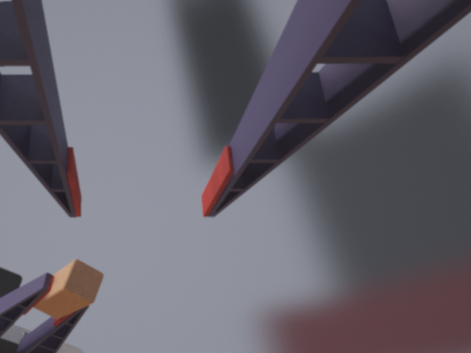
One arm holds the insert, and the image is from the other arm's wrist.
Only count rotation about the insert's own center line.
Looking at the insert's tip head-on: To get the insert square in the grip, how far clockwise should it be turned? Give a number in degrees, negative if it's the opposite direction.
-6

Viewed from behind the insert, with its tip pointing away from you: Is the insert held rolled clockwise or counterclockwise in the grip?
Counterclockwise

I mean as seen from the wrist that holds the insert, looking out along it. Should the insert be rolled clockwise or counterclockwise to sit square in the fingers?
Clockwise
